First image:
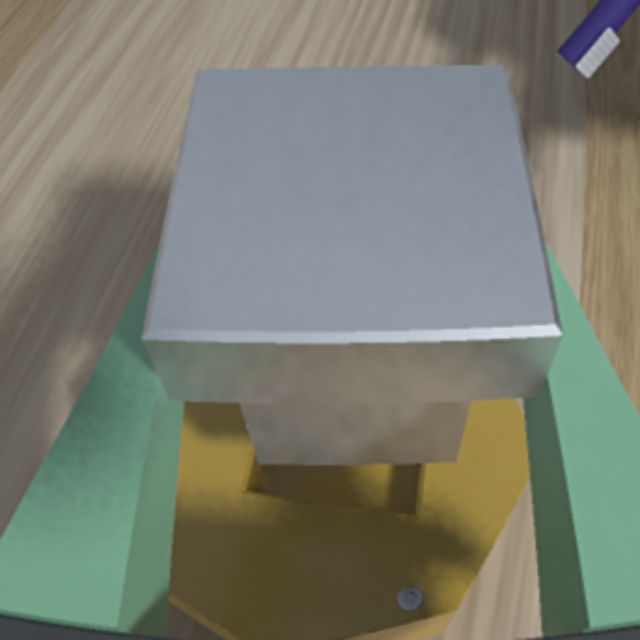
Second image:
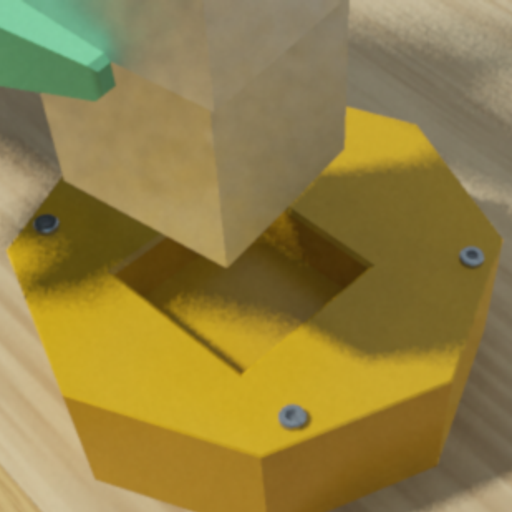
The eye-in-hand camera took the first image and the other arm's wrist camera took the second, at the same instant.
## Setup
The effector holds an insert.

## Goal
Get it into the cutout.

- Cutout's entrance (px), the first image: x=342, y=427
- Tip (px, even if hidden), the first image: x=357, y=382
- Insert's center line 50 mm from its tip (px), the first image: x=352, y=231
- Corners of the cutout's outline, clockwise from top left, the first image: x=278, y=348, x=432, y=367, x=415, y=513, x=245, y=489
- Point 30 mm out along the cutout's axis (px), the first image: x=340, y=369
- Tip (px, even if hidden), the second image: x=208, y=169
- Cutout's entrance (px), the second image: x=242, y=268
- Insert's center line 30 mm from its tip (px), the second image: x=192, y=32
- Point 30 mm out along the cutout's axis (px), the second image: x=231, y=162
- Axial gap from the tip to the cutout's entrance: 29.4 mm
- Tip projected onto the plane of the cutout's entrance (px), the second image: x=221, y=272
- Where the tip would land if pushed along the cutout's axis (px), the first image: x=357, y=438
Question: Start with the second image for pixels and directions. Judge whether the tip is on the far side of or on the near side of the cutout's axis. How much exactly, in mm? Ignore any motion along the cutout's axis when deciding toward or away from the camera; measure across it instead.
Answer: Near side, 0.6 mm
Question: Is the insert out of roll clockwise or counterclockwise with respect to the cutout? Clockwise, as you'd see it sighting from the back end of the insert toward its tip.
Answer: Counterclockwise
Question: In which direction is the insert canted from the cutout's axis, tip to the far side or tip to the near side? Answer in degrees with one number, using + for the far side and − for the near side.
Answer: 0
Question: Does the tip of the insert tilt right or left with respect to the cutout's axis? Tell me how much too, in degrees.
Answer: Left, 1°
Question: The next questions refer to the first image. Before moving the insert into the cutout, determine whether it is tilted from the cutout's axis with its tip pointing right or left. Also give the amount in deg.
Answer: Right, 1°
